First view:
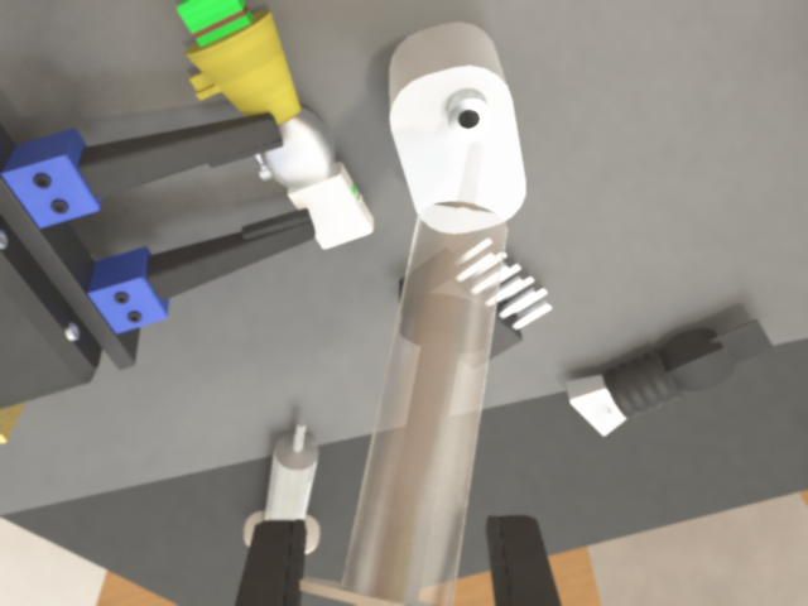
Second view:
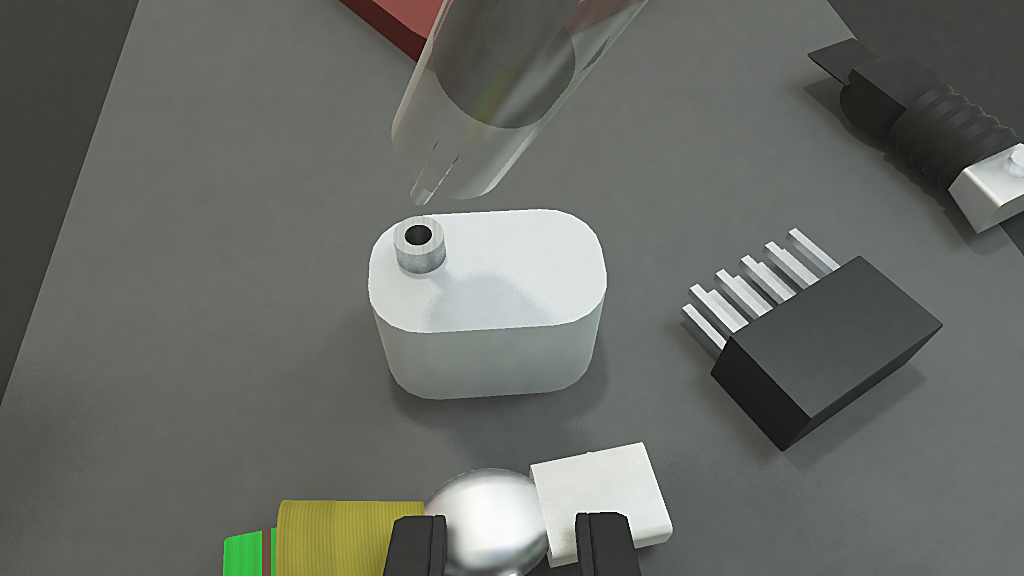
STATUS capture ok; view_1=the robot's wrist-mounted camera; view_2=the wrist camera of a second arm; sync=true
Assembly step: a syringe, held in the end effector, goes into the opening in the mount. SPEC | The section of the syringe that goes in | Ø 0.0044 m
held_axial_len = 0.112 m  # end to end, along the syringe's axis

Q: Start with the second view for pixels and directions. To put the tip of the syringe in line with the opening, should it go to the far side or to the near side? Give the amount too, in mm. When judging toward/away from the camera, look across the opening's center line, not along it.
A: 0 mm
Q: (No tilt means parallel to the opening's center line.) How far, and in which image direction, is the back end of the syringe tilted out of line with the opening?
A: 18° to the right
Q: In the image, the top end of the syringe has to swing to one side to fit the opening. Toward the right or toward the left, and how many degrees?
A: Toward the left, 18°
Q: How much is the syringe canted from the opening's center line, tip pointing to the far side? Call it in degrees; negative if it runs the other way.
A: 21
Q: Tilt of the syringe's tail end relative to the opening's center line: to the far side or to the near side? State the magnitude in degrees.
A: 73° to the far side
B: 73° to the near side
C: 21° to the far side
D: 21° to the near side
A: D
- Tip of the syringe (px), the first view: x=476, y=146
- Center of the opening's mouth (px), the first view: x=469, y=119
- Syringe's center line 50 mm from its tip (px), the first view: x=439, y=352
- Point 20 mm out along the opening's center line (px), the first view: x=478, y=163
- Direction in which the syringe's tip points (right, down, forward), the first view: [0.19, -0.91, 0.37]
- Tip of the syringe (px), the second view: x=419, y=197
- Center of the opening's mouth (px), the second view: x=418, y=235
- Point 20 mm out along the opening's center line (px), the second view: x=406, y=161
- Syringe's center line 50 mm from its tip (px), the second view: x=522, y=26
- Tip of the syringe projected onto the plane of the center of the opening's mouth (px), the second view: x=424, y=233
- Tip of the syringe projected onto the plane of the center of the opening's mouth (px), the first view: x=471, y=123
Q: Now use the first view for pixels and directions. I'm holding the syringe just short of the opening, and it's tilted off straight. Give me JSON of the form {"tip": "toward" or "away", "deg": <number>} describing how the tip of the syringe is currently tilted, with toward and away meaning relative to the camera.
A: {"tip": "toward", "deg": 21}
